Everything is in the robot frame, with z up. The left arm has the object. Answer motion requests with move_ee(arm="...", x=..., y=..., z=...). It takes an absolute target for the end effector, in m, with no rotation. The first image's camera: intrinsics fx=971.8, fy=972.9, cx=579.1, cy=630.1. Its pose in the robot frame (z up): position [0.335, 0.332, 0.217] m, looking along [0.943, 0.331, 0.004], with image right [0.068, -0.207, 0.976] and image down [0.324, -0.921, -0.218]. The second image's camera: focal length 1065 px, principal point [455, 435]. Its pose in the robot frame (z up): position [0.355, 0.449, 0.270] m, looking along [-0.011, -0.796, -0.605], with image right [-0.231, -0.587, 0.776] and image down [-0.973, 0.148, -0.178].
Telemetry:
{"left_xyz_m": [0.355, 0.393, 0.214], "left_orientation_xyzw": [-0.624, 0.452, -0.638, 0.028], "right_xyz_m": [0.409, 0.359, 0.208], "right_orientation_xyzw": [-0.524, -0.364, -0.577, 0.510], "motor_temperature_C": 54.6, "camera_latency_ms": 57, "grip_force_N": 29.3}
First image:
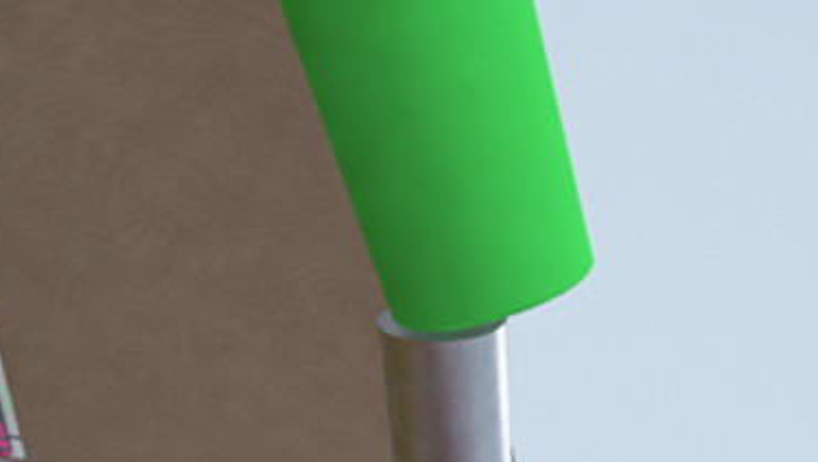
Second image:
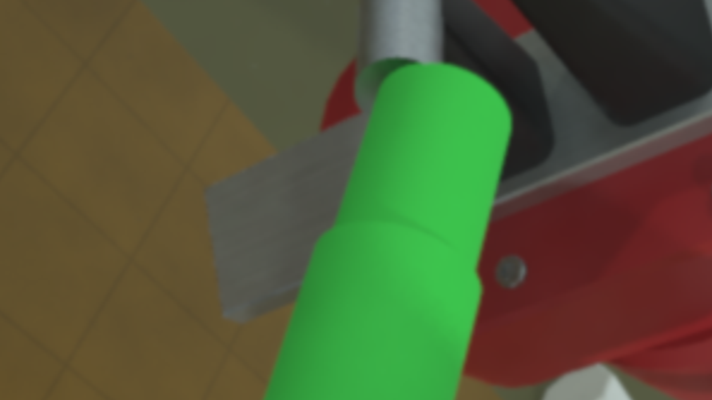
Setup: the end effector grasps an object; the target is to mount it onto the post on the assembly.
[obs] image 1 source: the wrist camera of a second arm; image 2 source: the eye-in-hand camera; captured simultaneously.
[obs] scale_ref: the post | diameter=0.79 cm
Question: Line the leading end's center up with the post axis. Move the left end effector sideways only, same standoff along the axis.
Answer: move_ee(arm="left", x=0.356, y=0.396, z=0.211)
